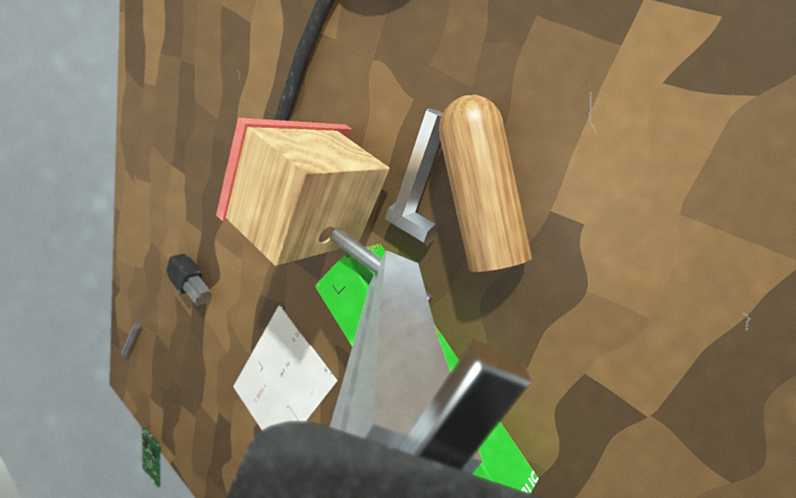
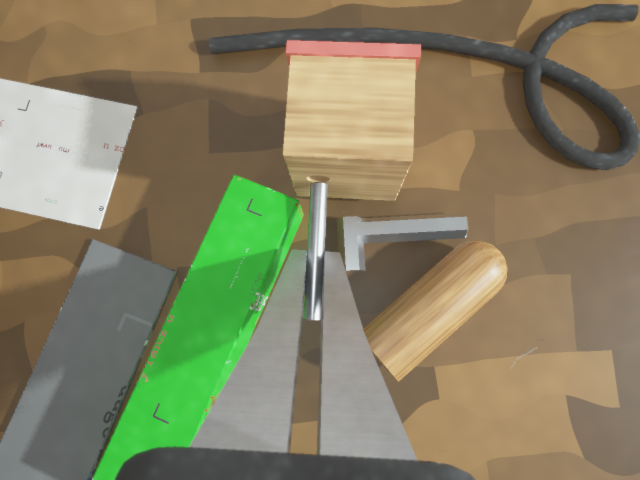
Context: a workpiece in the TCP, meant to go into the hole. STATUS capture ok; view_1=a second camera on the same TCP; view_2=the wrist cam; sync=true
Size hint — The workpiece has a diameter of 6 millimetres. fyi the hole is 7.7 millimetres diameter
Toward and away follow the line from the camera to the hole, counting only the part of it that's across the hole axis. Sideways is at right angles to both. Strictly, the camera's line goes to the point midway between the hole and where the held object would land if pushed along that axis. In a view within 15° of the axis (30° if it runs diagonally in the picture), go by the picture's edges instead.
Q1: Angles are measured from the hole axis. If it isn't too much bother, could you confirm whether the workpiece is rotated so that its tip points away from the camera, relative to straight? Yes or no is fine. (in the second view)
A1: No
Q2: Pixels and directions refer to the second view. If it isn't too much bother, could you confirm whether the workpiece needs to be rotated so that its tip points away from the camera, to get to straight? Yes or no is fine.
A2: Yes
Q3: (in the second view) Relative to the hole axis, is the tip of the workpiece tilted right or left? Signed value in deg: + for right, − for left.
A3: -0.6
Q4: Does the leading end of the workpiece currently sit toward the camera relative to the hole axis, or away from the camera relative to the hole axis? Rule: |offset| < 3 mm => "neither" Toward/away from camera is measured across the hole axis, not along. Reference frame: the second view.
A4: Away
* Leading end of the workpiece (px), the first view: (334, 233)
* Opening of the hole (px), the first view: (326, 235)
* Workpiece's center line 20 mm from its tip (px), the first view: (373, 262)
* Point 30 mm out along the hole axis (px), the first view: (381, 281)
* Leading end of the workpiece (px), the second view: (319, 183)
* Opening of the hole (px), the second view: (318, 179)
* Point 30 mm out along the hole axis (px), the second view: (312, 267)
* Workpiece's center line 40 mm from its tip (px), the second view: (313, 300)
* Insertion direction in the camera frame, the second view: [0.06, -0.98, 0.17]
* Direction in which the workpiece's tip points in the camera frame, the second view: [0.05, -1.00, 0.08]
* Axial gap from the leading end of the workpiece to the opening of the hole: 0.4 mm
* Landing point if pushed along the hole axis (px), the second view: (319, 182)
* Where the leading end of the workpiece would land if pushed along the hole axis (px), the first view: (334, 233)
